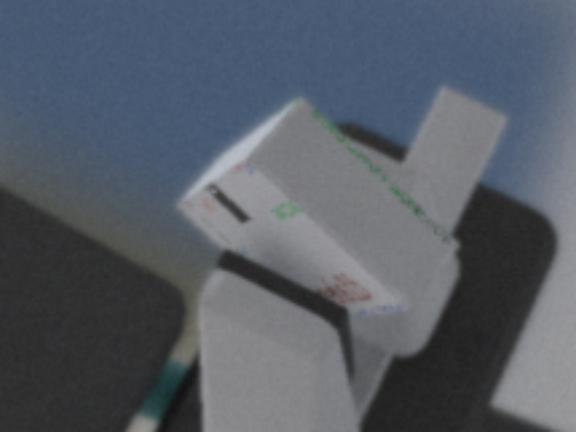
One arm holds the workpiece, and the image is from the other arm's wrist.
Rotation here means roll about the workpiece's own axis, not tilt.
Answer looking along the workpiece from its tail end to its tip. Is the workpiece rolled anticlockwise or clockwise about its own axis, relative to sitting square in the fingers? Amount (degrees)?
anticlockwise, 12.1°
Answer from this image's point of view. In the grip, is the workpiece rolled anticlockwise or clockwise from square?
clockwise
